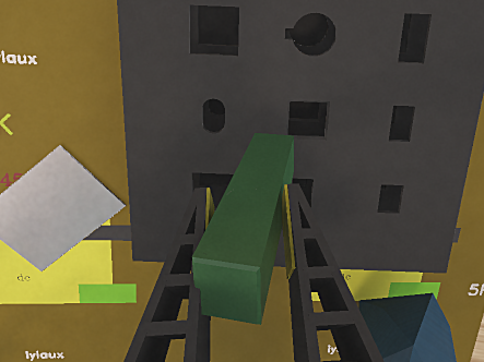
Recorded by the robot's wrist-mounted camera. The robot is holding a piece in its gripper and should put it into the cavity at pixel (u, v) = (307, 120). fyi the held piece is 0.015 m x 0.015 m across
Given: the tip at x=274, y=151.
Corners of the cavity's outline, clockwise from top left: x=290, y=101, x=327, y=103, x=324, y=137, x=287, y=136
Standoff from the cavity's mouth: 14 mm
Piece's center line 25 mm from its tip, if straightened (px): x=277, y=189
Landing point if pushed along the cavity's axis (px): x=273, y=135

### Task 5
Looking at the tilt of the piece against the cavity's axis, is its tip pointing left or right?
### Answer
Right

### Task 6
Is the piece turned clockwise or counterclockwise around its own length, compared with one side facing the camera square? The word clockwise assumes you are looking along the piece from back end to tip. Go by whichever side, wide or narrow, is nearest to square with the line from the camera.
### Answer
Counterclockwise

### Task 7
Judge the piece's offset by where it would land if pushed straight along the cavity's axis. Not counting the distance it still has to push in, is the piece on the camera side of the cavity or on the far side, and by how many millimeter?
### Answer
On the far side, 4 mm.

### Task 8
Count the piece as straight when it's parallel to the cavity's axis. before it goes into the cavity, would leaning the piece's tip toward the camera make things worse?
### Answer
no

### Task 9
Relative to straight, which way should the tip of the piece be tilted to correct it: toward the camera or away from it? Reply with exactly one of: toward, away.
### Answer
toward
